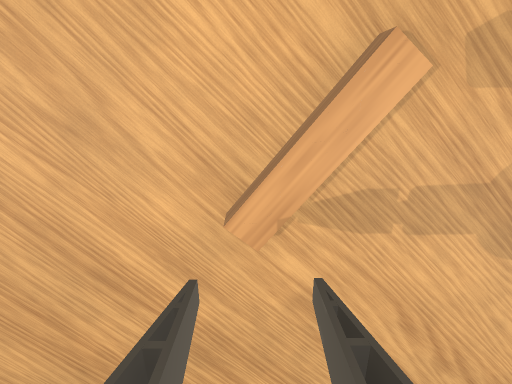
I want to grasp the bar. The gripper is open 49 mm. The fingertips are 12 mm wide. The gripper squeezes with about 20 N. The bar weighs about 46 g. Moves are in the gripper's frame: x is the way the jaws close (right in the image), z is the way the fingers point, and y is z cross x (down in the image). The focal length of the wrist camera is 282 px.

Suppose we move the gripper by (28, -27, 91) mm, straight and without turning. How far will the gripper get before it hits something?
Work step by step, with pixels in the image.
Path of the gripper's tip: (255, 290) to (295, 171)
Height above the table: 74 mm to -16 mm
After 60 mm, a finger hits the bar at (242, 204).
Answer: About 60 mm
